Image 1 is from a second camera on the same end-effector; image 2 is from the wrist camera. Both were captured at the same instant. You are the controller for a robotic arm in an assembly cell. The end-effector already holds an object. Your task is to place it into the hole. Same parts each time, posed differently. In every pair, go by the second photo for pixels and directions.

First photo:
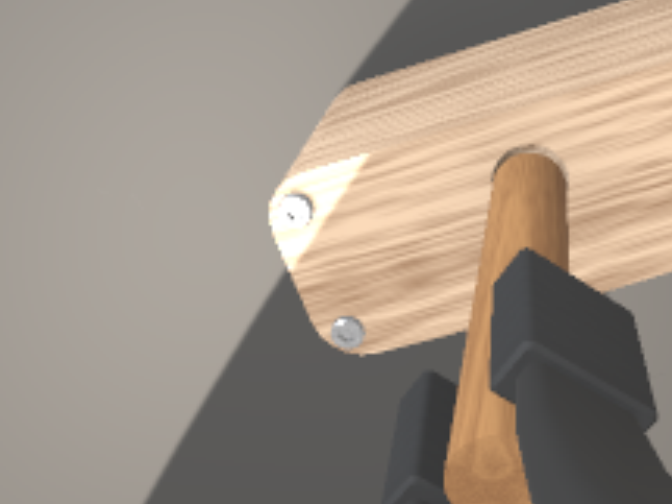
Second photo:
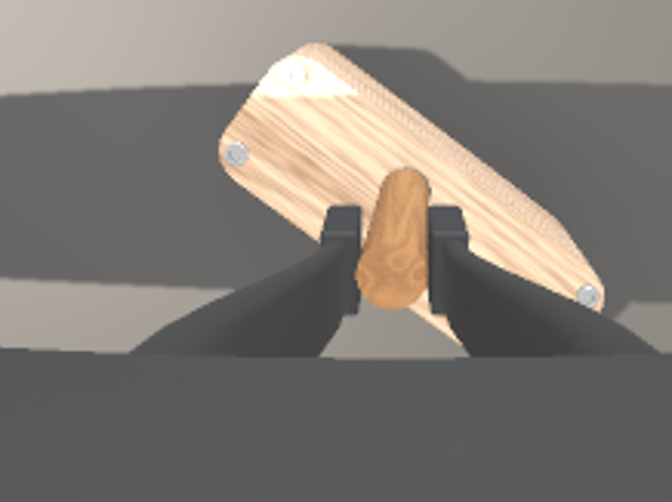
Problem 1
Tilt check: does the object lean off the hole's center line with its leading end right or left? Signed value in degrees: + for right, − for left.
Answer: 2

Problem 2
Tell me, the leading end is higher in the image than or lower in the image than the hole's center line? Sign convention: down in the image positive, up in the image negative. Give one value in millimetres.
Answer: 0.0

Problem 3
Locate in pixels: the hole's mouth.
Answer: [405, 192]

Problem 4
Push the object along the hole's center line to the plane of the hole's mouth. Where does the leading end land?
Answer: [404, 192]

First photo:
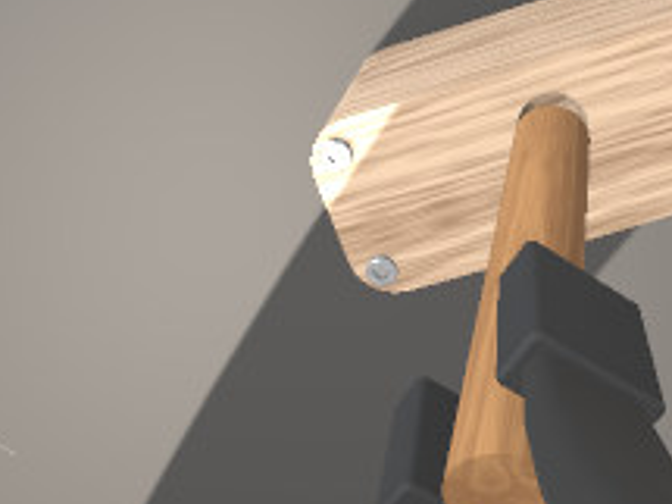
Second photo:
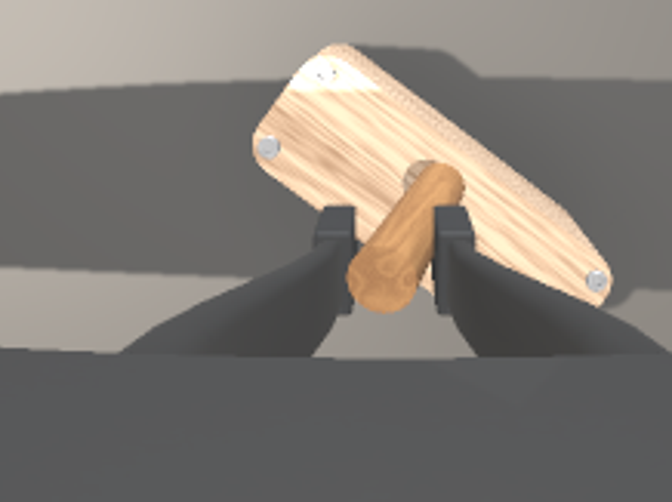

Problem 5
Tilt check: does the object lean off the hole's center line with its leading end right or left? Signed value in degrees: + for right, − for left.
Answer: 11

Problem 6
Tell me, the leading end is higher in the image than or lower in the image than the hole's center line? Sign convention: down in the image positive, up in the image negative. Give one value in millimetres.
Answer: -3.0

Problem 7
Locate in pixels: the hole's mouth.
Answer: [426, 182]

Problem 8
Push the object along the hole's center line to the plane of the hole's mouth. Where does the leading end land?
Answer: [436, 171]

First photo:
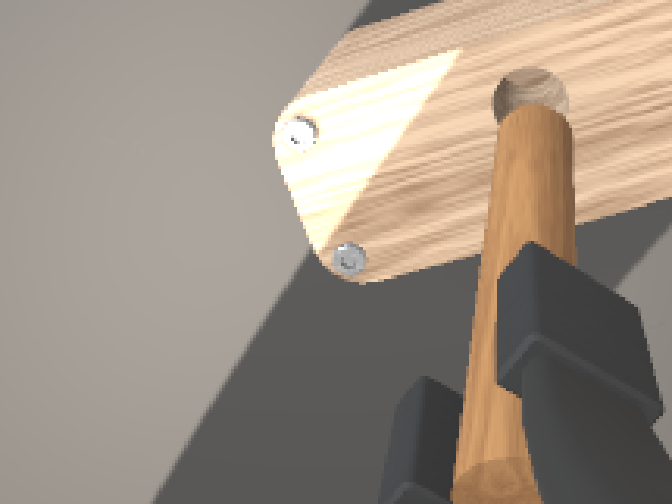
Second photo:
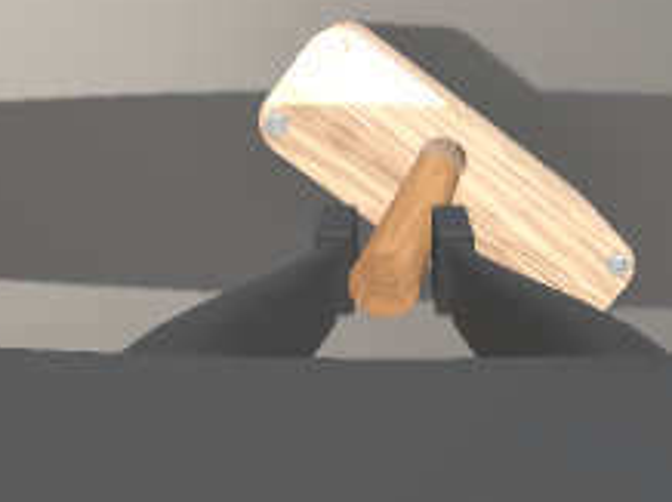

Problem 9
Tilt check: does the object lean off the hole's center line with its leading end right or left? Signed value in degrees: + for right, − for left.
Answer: 9

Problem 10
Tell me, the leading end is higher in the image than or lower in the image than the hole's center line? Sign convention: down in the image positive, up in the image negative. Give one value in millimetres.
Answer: 2.1

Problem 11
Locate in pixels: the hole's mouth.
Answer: [441, 161]

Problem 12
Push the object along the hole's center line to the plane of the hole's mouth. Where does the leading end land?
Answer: [433, 170]

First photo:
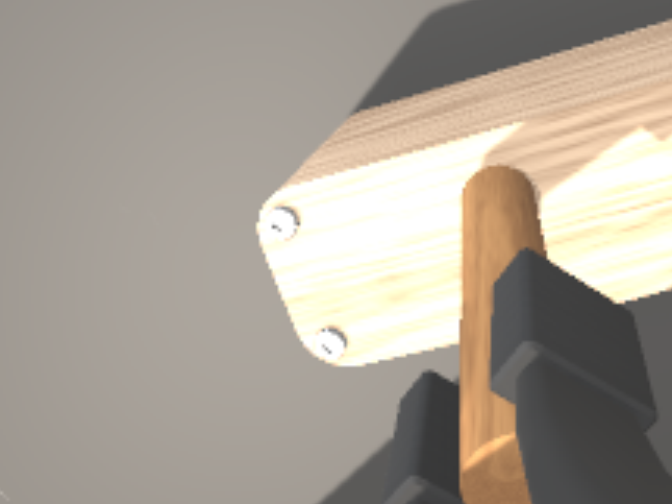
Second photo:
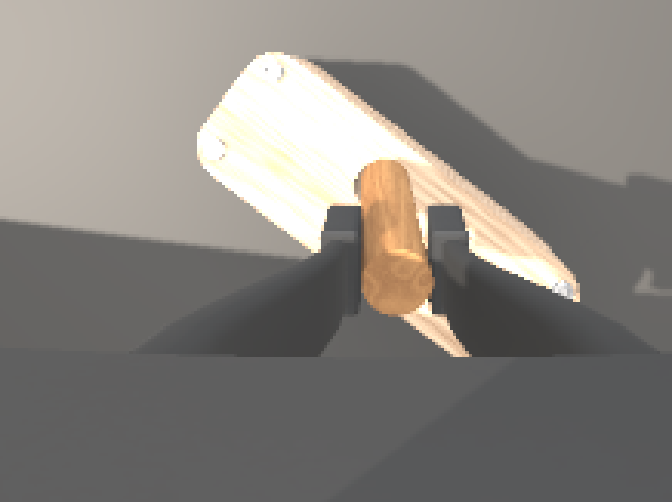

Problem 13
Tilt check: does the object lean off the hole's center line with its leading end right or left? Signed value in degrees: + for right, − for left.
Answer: -2

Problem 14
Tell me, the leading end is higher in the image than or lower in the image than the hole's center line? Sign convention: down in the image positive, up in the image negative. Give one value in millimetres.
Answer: -1.7

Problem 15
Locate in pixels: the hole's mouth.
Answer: [378, 186]

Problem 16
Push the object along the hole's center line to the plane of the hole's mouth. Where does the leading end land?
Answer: [385, 179]
